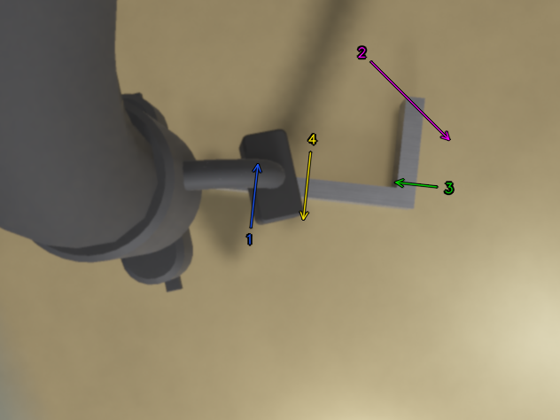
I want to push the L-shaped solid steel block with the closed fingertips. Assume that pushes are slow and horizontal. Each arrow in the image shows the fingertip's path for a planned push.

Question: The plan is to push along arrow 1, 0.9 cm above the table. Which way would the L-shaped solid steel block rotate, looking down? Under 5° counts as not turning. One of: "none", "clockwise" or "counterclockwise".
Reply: clockwise
